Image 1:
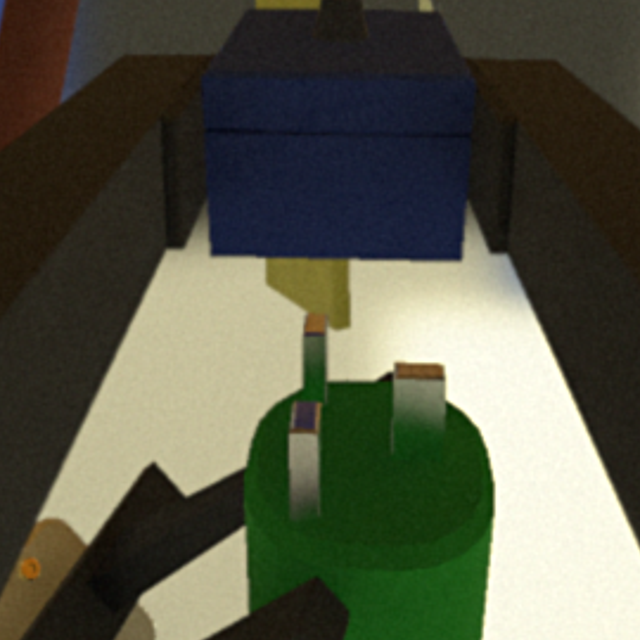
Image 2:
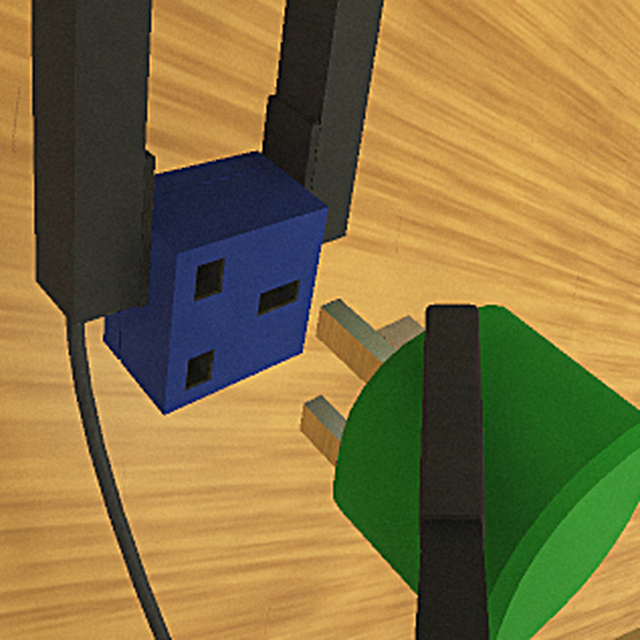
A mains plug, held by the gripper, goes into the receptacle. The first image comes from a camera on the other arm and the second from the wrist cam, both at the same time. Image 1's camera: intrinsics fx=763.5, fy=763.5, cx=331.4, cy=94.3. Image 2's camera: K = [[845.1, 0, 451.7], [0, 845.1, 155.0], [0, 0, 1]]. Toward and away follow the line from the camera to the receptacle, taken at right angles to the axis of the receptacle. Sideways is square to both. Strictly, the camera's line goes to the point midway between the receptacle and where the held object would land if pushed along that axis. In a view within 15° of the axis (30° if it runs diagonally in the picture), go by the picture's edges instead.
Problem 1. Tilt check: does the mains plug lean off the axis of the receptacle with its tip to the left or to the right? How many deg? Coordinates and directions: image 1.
0°
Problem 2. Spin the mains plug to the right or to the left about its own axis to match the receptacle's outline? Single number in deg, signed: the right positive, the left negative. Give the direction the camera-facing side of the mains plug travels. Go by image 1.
1
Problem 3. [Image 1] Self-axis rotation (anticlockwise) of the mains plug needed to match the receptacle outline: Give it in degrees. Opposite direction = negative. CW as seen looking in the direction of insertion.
-1
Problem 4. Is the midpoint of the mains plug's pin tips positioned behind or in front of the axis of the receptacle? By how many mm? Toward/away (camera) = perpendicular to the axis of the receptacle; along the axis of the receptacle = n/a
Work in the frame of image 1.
7.9 mm in front
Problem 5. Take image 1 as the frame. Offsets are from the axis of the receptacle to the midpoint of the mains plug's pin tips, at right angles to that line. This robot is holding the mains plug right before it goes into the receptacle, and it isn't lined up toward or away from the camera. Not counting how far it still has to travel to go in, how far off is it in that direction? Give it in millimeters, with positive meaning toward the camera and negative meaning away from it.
+7.9 mm
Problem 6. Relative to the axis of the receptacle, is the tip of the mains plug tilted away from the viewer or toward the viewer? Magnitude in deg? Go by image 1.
0°
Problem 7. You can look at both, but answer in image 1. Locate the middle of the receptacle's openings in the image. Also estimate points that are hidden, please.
(338, 195)
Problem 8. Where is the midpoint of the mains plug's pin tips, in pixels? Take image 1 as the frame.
(371, 367)
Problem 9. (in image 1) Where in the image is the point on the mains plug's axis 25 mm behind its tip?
(368, 493)
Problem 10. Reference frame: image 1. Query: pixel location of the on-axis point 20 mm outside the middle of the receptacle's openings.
(337, 306)
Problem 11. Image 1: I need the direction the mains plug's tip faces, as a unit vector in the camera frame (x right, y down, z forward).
[0.01, -0.95, -0.31]
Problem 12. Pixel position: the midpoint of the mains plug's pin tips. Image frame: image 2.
(358, 344)
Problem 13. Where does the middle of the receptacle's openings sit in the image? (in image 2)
(247, 309)
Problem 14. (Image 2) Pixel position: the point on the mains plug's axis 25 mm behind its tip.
(456, 433)
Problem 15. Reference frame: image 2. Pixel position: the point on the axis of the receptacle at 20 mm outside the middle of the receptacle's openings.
(309, 370)
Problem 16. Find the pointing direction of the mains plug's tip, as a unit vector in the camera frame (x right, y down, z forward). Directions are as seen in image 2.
[-0.70, -0.46, 0.55]
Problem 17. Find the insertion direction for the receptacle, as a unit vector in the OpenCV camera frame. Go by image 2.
[-0.70, -0.46, 0.55]
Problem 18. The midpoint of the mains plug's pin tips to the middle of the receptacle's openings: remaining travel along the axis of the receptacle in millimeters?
25.4 mm
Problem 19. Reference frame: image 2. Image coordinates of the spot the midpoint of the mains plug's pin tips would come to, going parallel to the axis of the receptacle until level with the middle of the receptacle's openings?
(276, 268)
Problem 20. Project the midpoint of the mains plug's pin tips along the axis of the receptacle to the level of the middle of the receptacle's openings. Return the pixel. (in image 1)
(376, 220)
